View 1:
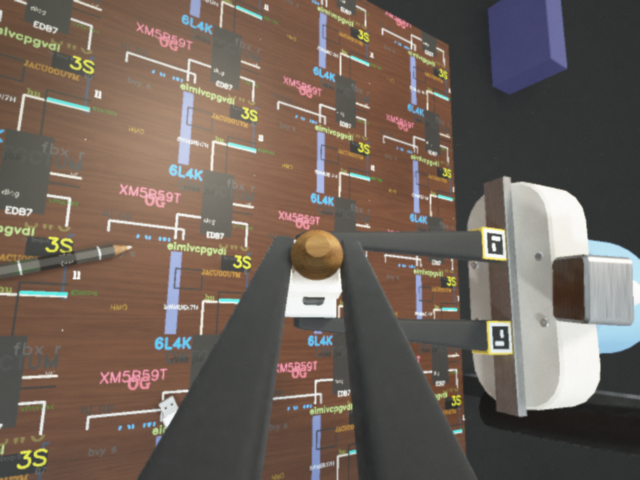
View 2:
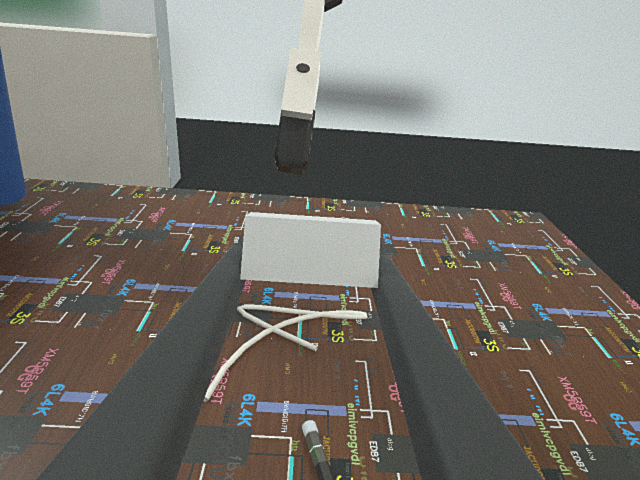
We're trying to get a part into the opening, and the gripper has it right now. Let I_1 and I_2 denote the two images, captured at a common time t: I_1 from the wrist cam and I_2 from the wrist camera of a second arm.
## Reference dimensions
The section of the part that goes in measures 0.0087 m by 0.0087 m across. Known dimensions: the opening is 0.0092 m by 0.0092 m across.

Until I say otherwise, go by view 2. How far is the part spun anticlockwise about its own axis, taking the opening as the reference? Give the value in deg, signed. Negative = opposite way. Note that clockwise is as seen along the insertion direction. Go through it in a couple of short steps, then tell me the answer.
Across its tip, its midline runs from (277, 168) to (302, 172)
Matched to the opening, that would run from (277, 168) to (302, 172)
So it's rolled about 0°
Answer: 0

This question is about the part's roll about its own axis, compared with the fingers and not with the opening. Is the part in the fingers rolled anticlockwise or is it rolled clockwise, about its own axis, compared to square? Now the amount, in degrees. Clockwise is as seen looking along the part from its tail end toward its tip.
2° anticlockwise

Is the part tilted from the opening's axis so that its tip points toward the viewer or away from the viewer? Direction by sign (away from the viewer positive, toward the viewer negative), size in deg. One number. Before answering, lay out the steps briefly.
Tip at (289, 170)
30 mm back along its center line: (306, 60)
If it were straight, that would be at (297, 60)
The difference has a component of 0.4 px toward the viewer
At about 1.84 px/mm, that's 0.4 / 1.84 = 0.2 mm
Its tail end leans asin(0.2 / 30) = 0° that way
Answer: 0

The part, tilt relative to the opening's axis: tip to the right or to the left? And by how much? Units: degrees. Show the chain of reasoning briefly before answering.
Tip at (289, 170)
30 mm back along its center line: (306, 60)
If it were straight, that would be at (297, 60)
The difference has a component of 8.9 px to the right
At about 3.76 px/mm, that's 8.9 / 3.76 = 2.4 mm
Its tail end leans asin(2.4 / 30) = 5° that way, so its tip points to the left
Answer: 5° left

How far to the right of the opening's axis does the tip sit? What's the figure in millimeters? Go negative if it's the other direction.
0.1
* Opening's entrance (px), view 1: (313, 294)
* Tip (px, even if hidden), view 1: (313, 292)
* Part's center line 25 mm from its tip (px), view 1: (314, 281)
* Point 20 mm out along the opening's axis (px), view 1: (313, 291)
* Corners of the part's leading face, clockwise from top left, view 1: (305, 283), (322, 283), (322, 300), (304, 300)
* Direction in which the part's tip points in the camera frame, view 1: [-0.02, 0.26, 0.96]
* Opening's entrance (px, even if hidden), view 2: (286, 218)
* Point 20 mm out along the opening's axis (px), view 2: (291, 143)
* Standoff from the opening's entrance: 12.8 mm
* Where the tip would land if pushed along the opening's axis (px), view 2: (286, 219)
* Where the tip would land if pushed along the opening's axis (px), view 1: (313, 294)
